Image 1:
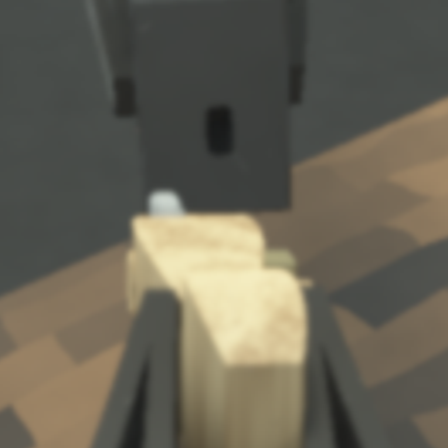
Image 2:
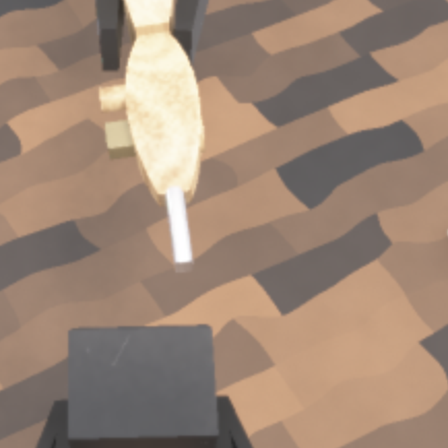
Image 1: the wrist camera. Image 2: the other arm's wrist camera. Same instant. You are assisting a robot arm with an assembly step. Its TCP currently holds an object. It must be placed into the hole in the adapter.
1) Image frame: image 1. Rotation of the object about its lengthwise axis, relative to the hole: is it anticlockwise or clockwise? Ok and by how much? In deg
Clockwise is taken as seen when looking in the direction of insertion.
5° clockwise
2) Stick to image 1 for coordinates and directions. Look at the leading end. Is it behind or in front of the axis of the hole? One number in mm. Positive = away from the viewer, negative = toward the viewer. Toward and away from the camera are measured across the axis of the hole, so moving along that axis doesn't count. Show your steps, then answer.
Image 1: leading end at (163, 219), hole at (219, 130)
Image 2: leading end at (183, 266), hole at (136, 371)
Let g be the gap along the axis, d the offset away from image 1's camera, and s the offset to the right in image 1
s ≈ -8.9 mm
In image 1 it looks 9.2 mm out along the axis: 0.39 g + 0.92 d + 0.05 s = 9.2
In image 2 it looks 17.8 mm out along the axis: 0.94 g - 0.34 d + 0.03 s = 17.8
Solving: g = 20.0 mm, d = 2.0 mm
Final answer: 2.0
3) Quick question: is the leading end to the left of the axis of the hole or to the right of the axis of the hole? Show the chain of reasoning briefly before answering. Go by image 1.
Leading end at (163, 219), hole at (219, 130)
Gap along the axis ≈ 20.1 mm
Pushed straight in, it lands at (156, 155)
Its miss has a component of 66.5 px to the left
Scale that way ≈ 7.47 px/mm
Offset = 66.5 / 7.47 = 8.9 mm
Final answer: left
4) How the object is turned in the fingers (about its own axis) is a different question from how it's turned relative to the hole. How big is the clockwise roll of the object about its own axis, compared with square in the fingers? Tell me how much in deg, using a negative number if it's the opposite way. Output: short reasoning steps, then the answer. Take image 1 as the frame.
Across its leading end, its midline runs from (149, 220) to (176, 219)
Square in the fingers, that would run from (149, 220) to (176, 218)
So it's rolled about 2° clockwise
Final answer: 2
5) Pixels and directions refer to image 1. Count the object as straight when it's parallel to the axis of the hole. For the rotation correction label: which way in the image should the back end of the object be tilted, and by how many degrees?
Left, 6°
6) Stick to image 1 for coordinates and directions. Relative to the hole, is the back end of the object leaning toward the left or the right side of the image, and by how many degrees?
Toward the right side, 6 degrees
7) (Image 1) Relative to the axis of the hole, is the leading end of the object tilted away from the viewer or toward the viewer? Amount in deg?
9° away
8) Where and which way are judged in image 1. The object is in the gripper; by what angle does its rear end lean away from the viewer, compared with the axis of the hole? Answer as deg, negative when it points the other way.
-9
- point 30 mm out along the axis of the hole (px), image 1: (240, 228)
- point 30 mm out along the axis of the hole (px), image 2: (132, 209)
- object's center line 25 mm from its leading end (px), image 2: (166, 134)
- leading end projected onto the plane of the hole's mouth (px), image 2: (189, 375)
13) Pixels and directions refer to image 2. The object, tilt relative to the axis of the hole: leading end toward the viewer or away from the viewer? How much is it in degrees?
10° away
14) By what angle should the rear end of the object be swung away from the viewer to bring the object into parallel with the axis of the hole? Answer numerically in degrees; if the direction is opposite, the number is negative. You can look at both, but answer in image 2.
10
